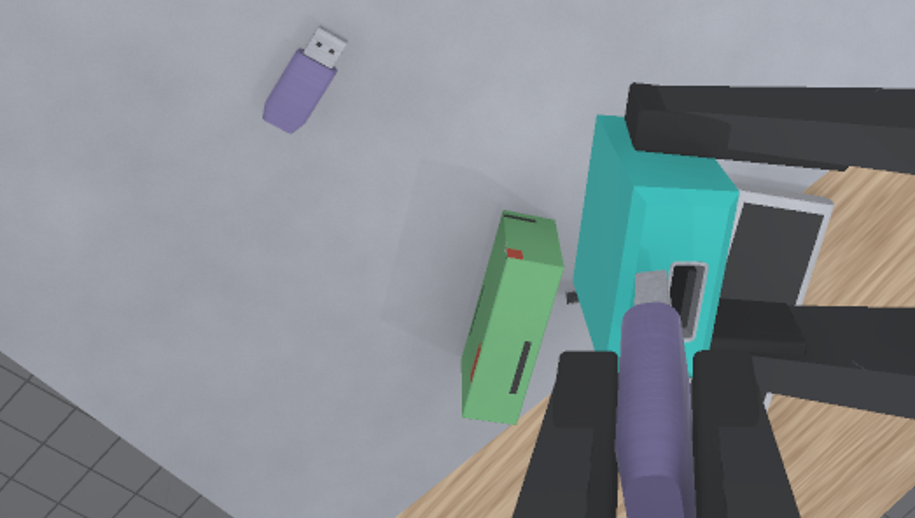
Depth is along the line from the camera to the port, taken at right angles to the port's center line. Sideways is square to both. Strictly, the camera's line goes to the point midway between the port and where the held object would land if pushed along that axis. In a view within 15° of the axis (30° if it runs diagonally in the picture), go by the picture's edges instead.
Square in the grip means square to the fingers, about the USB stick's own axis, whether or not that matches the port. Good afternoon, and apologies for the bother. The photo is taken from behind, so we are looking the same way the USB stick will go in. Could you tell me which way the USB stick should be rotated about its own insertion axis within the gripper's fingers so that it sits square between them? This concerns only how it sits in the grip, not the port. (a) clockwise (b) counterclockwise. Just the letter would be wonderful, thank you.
a
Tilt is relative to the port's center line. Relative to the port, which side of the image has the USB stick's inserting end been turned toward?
Right
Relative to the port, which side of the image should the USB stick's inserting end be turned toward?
Left
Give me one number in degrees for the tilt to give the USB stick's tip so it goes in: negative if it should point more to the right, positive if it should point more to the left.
+12°
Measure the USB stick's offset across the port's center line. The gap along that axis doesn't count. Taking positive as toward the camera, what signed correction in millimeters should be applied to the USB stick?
-2.6 mm
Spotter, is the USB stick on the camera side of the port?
Yes
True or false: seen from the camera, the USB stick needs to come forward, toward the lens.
False
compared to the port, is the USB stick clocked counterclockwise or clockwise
counterclockwise
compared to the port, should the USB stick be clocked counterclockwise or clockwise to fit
clockwise
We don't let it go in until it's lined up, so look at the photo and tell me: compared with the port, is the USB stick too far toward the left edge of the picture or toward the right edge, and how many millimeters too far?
Toward the left edge, 3.8 mm
